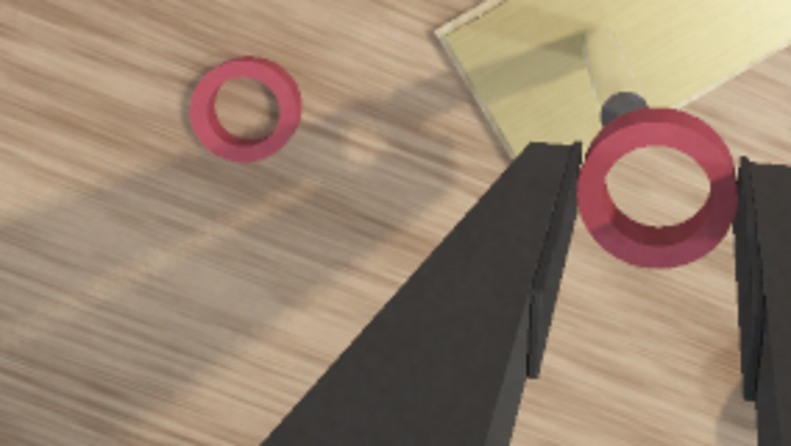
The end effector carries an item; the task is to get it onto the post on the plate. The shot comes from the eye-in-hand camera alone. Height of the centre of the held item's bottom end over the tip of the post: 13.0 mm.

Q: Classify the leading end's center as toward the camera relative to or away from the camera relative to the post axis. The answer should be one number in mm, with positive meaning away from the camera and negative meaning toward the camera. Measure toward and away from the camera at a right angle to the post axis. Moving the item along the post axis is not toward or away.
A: 6
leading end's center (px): [658, 178]
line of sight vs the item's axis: 25°
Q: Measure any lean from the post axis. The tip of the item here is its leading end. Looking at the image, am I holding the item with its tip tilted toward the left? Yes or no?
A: No
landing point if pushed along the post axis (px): [647, 150]
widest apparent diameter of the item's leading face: 155 px
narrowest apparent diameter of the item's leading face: 141 px
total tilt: 12°
